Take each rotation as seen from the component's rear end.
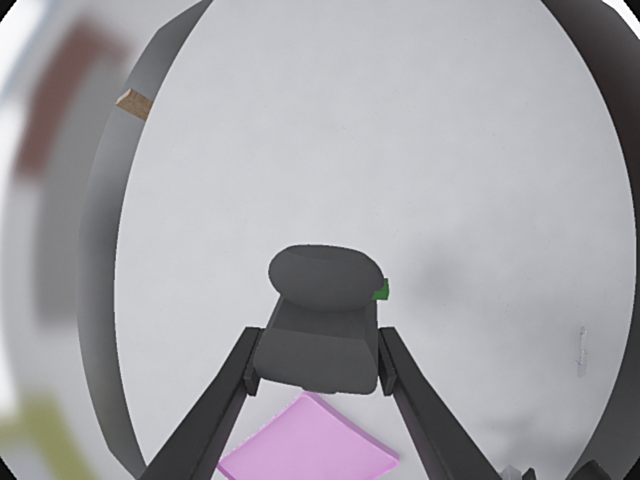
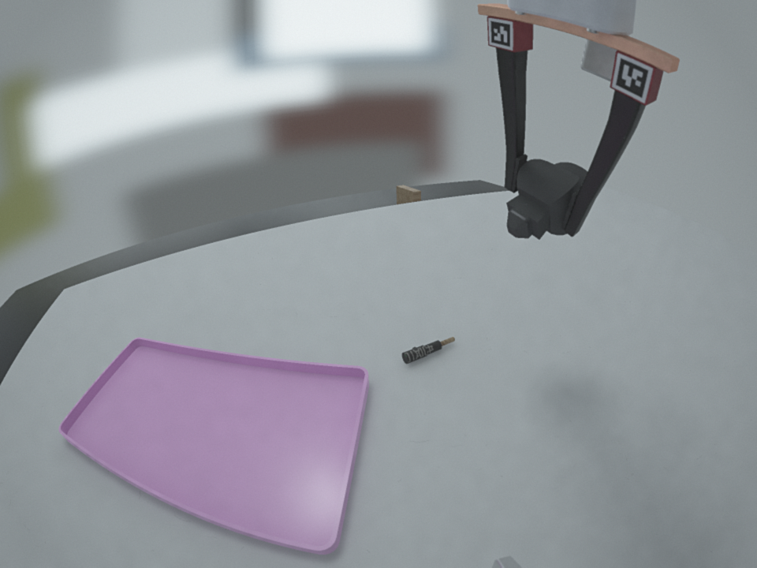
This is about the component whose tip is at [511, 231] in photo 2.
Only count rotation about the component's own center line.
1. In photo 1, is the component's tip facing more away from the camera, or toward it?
Away

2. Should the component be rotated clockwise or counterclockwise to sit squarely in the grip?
Counterclockwise

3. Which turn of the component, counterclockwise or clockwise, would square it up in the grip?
Counterclockwise
